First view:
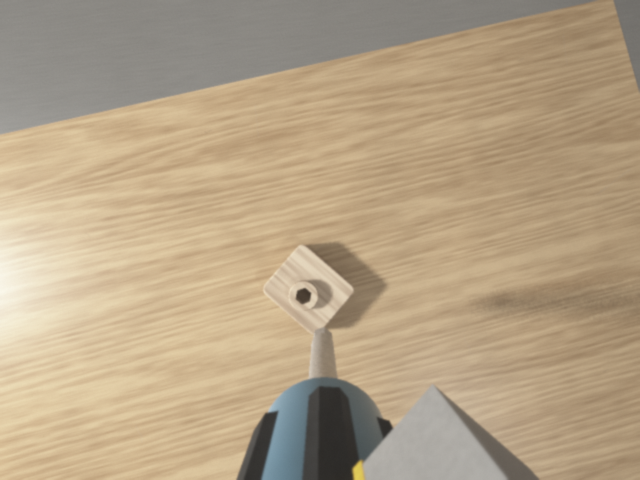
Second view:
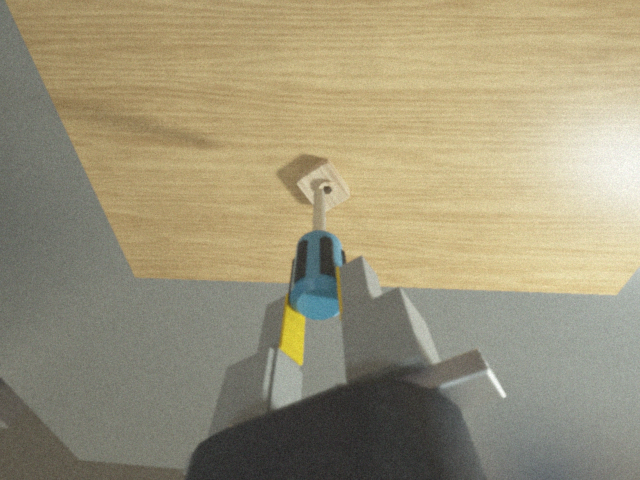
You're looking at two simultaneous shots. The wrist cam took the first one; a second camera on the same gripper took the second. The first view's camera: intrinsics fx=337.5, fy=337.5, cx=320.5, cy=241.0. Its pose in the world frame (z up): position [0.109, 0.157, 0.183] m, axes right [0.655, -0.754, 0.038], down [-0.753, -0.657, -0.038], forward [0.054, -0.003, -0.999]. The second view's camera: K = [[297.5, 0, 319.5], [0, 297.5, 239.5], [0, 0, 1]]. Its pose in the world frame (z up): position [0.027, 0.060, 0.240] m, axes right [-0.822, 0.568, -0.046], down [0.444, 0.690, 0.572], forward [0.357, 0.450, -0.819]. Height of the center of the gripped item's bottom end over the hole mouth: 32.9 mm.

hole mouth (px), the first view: [303, 296]
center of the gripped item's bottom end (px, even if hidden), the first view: [322, 336]
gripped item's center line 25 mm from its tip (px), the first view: [322, 358]
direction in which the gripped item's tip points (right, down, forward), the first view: [0.00, 0.00, 1.00]
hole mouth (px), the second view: [327, 190]
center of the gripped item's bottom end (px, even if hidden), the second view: [319, 193]
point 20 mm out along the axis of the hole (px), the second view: [326, 201]
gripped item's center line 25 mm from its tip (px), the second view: [319, 209]
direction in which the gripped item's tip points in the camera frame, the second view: [0.00, -0.55, 0.84]
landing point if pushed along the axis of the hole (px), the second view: [321, 174]
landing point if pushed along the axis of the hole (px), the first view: [319, 320]

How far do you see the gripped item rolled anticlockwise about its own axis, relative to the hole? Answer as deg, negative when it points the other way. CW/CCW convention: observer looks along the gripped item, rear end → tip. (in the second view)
0.0

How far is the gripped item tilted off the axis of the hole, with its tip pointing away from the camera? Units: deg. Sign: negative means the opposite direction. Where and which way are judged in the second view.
+1.8

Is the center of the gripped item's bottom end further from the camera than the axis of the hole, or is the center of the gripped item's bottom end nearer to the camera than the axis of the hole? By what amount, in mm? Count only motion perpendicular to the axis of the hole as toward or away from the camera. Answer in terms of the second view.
nearer, 13.0 mm

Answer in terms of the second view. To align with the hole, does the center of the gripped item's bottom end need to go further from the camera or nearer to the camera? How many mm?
further, 13.0 mm

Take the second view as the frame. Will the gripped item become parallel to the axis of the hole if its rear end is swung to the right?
no

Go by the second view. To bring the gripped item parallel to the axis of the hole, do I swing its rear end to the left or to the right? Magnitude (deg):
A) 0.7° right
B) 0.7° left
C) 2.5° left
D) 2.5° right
C

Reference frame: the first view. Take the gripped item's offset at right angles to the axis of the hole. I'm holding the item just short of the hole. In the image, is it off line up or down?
down

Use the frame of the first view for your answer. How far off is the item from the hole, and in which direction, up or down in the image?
11.7 mm down

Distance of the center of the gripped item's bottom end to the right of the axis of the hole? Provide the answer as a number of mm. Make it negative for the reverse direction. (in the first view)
+7.9

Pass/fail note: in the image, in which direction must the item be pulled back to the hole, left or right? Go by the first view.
Left
